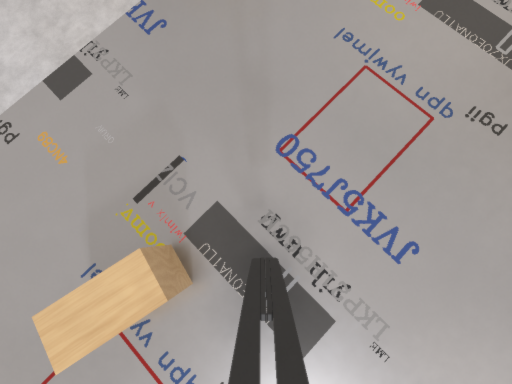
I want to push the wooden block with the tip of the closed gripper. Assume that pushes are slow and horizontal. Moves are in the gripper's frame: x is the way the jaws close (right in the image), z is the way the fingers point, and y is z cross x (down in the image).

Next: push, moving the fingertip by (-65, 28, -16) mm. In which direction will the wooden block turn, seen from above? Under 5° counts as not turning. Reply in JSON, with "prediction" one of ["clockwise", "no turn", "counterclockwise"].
{"prediction": "no turn"}

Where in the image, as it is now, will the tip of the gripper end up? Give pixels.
(136, 331)

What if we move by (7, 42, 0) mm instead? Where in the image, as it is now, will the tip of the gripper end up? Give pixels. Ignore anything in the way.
(277, 321)
